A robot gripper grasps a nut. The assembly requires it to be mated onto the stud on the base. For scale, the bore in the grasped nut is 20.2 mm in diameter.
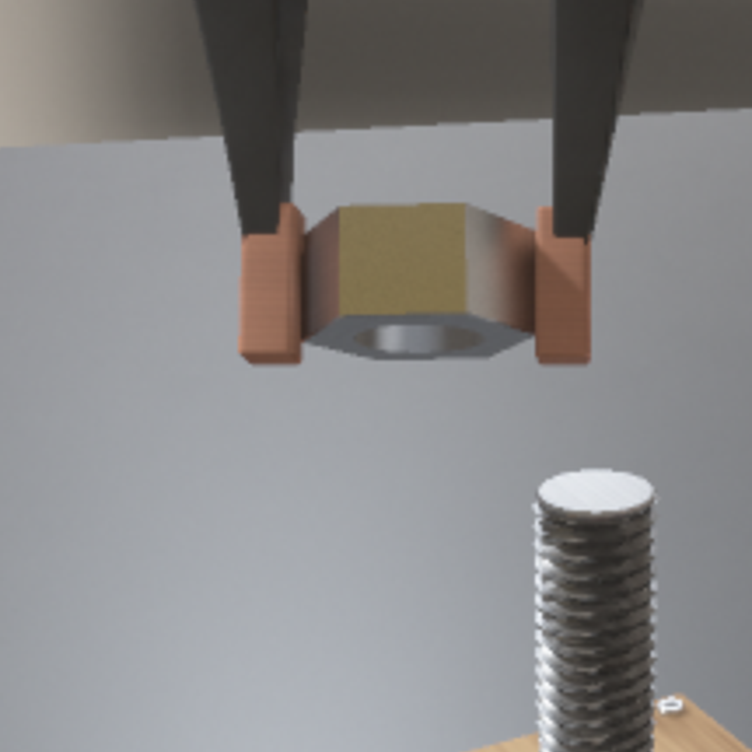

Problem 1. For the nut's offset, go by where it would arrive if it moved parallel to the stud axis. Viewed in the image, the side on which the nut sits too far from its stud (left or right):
Left
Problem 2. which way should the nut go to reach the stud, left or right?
right
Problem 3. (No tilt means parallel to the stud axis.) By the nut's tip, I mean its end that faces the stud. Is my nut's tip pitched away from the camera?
No.
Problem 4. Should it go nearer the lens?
Yes
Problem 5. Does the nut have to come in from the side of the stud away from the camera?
Yes
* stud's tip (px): [596, 490]
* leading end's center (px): [419, 339]
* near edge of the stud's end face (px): [599, 511]
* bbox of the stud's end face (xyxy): [539, 470, 652, 511]
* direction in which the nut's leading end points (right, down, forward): [0.04, 0.99, -0.15]
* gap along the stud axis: 0.023 m
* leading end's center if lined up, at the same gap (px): [595, 349]
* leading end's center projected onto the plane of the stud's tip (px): [425, 478]
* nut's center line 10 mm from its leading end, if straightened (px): [417, 276]
